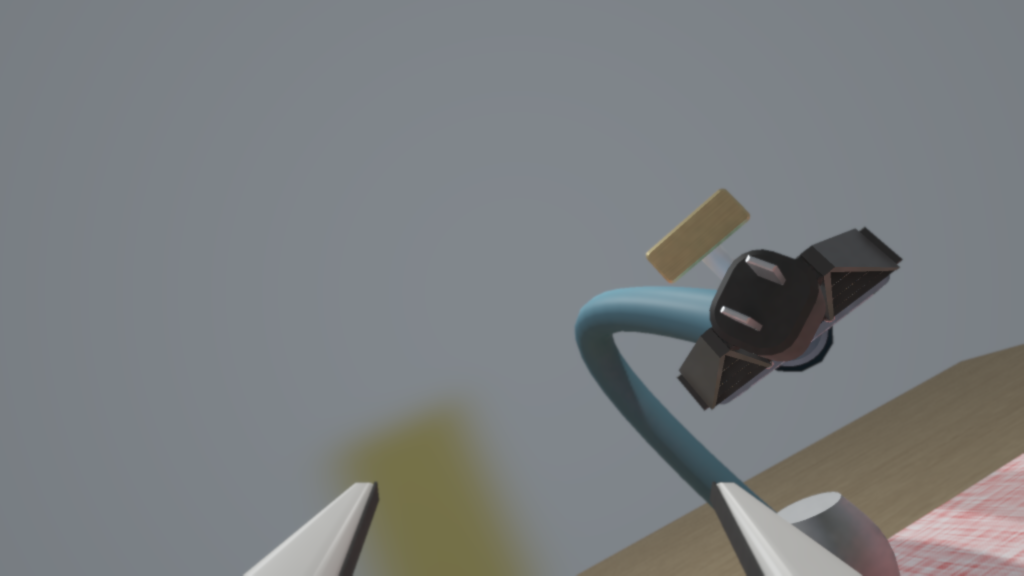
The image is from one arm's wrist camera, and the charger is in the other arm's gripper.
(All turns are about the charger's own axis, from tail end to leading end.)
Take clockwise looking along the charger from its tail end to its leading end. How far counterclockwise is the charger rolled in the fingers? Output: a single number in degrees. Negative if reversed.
-23.8
